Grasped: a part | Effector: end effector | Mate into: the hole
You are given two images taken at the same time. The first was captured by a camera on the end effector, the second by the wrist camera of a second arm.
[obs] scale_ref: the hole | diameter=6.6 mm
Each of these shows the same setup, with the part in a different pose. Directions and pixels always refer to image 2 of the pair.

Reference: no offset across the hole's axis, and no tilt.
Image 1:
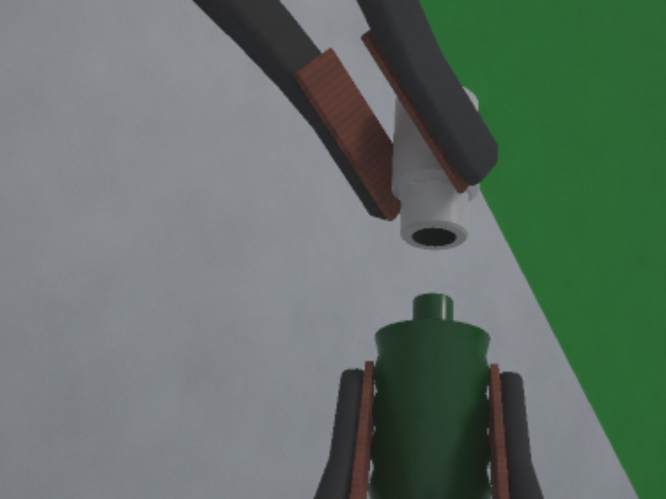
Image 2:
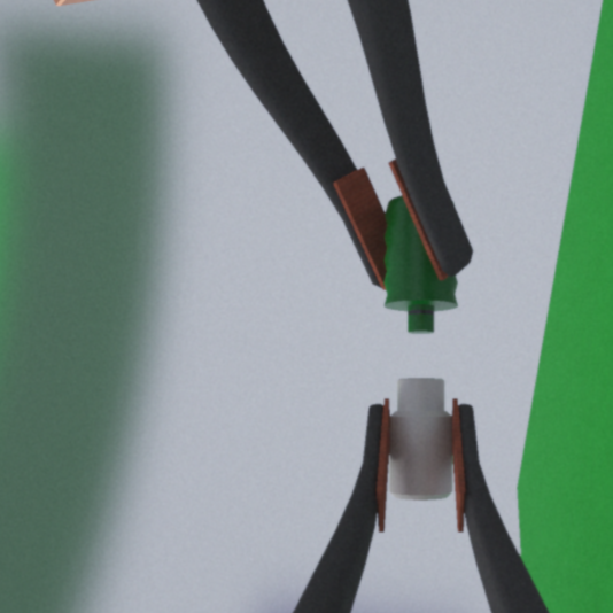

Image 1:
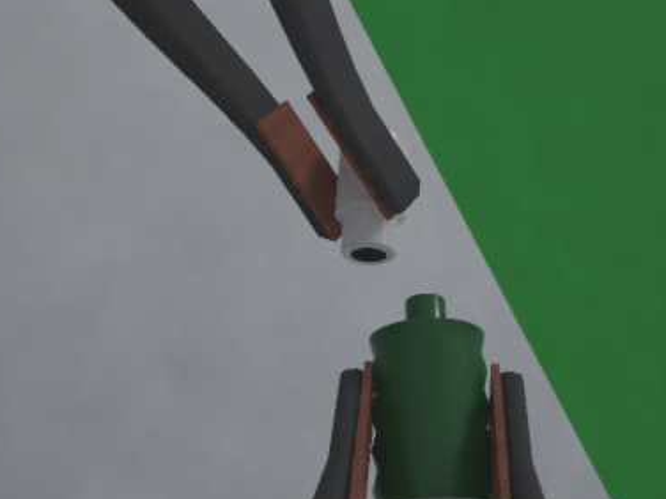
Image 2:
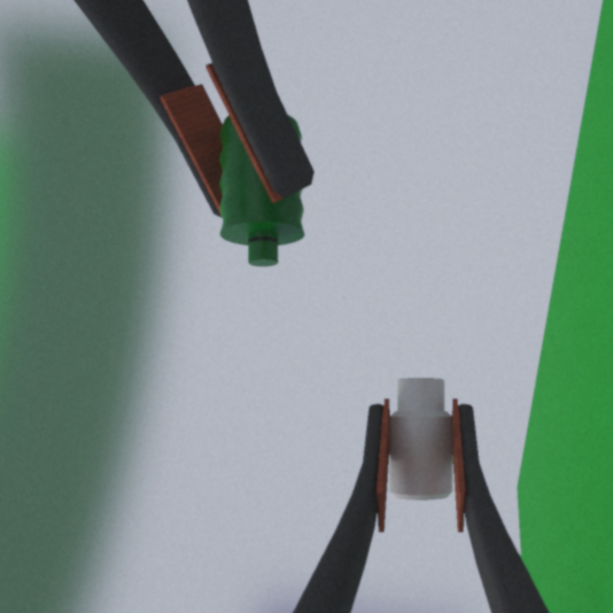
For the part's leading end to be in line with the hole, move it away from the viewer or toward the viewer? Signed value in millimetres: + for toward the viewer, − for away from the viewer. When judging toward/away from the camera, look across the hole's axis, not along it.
-13
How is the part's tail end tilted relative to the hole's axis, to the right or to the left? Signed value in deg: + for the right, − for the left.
-3.7
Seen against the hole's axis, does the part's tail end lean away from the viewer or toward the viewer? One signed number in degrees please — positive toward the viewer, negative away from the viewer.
-2.1
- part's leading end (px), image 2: [263, 263]
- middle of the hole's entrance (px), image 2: [421, 378]
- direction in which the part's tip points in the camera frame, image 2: [0.07, 0.97, -0.23]
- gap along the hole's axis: 21 mm

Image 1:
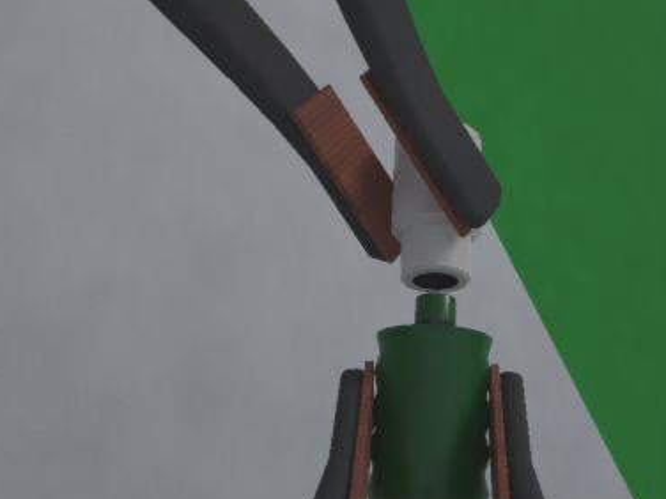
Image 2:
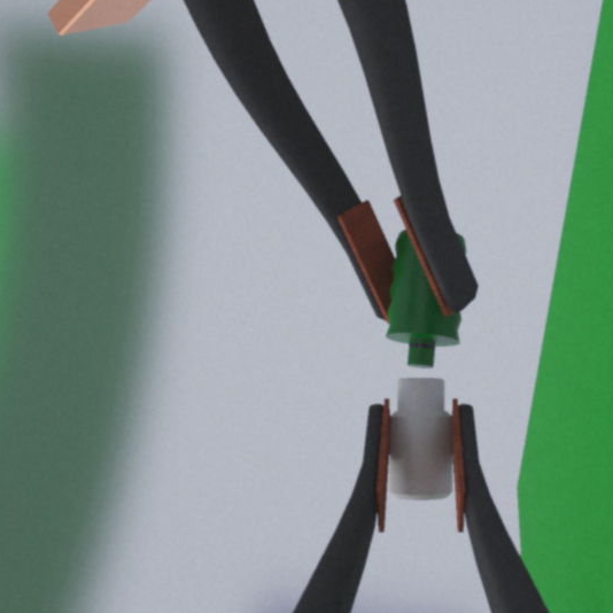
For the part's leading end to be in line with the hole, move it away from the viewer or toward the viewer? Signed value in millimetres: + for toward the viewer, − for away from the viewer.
0
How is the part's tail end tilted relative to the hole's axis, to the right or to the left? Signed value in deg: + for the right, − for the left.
5.0
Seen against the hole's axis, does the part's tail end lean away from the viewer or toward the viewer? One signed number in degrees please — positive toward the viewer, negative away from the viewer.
-3.1
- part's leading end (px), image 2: [420, 366]
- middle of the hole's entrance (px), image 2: [421, 378]
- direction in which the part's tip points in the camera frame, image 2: [-0.09, 0.96, -0.25]
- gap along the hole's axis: 3 mm
